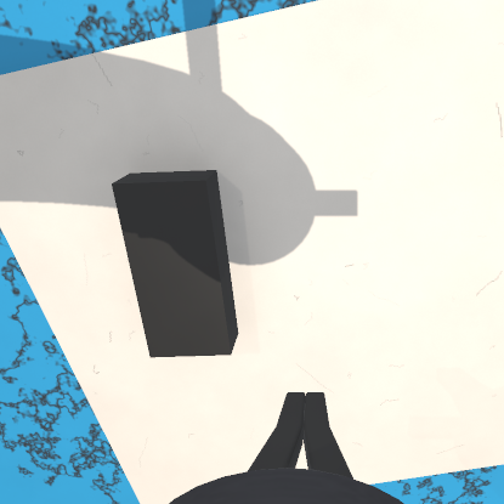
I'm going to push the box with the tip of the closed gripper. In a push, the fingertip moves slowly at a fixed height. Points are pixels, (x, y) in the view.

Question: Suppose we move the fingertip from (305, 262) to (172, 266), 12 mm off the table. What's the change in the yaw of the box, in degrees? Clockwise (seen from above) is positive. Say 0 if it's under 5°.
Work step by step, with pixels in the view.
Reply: In the view, it goes mostly left.
The center of mass is at (182, 267).
The push's line passes through the center of mass.
Pushing left, through the center of mass, slides it with almost no turn.
Answer: 0
